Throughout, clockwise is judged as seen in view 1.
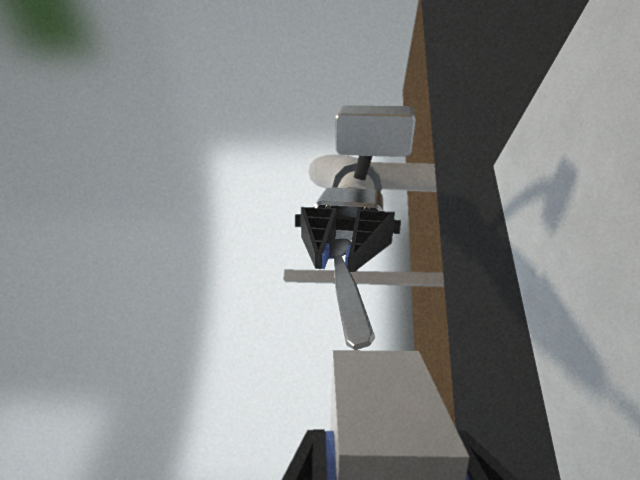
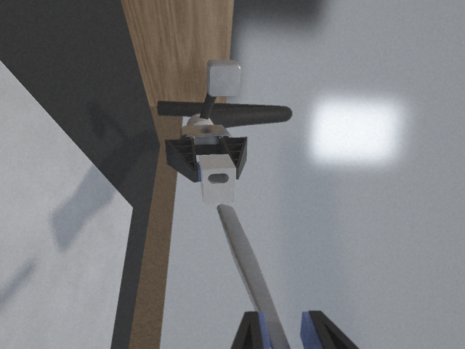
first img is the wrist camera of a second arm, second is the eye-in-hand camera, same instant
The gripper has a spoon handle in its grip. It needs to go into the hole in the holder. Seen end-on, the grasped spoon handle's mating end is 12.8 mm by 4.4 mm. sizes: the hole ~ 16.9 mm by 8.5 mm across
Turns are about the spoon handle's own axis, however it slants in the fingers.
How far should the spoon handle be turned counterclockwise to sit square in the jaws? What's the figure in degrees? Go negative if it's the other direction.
-19
